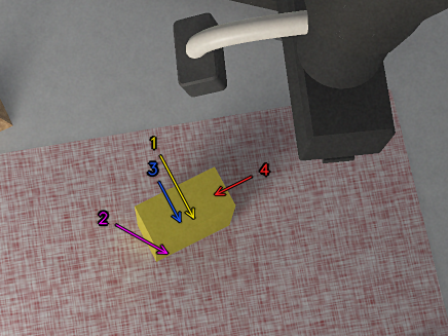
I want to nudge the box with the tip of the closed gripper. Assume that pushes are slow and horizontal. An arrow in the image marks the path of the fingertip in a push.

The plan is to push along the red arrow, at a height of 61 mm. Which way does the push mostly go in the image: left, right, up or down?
left

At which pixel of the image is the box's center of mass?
(184, 216)

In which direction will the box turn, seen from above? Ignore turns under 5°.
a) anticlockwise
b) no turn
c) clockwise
b
